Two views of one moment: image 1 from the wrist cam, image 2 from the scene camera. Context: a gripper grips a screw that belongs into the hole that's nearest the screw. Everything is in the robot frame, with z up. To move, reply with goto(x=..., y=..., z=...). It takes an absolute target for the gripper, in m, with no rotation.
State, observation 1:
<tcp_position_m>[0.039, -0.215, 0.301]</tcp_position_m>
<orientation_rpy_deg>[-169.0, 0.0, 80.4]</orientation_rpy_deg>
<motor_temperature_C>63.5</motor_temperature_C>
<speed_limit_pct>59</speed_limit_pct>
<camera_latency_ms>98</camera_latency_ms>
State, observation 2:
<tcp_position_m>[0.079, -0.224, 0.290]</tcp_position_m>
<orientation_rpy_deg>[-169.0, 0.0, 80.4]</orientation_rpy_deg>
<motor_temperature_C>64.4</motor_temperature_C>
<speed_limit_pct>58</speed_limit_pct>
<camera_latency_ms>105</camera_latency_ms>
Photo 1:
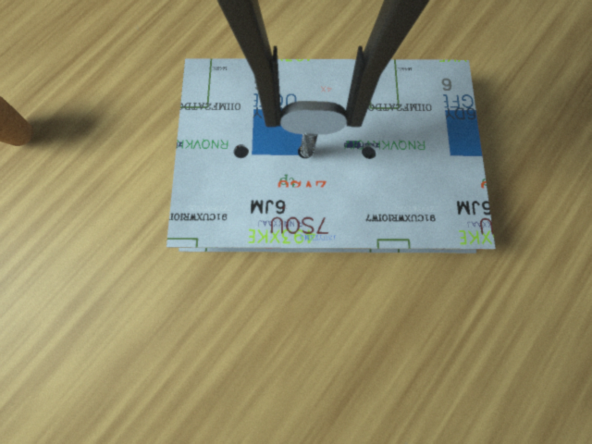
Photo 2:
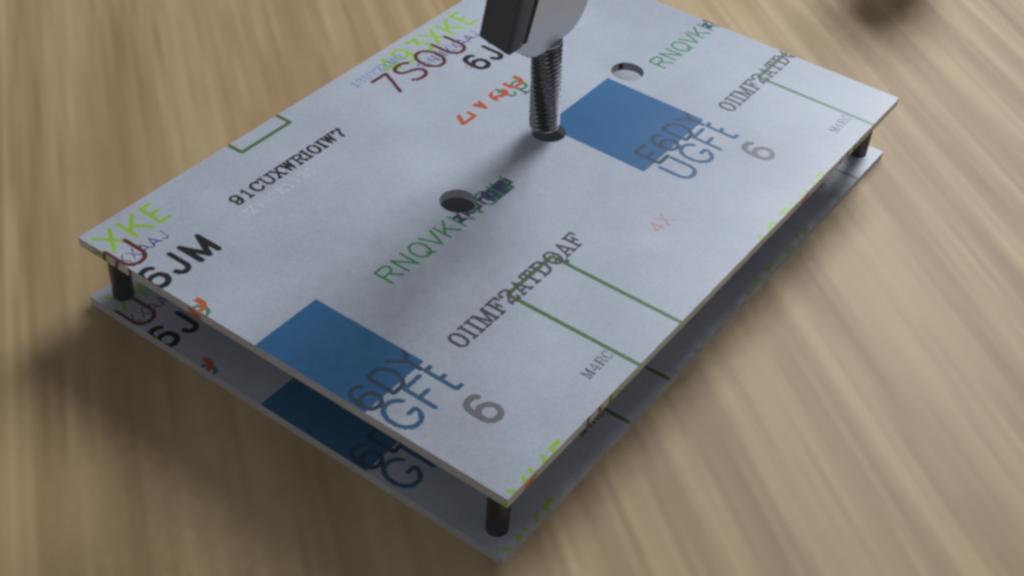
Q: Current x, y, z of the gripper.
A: [0.079, -0.224, 0.290]

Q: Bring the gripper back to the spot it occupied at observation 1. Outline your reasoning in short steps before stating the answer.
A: Now at [0.079, -0.224, 0.290]
Move by [-0.040, 0.009, 0.011]
x: 0.079 - 0.040 = 0.039
y: -0.224 + 0.009 = -0.215
z: 0.290 + 0.011 = 0.301
=> goto(x=0.039, y=-0.215, z=0.301)

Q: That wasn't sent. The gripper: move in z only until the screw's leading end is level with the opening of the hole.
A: goto(x=0.079, y=-0.224, z=0.288)
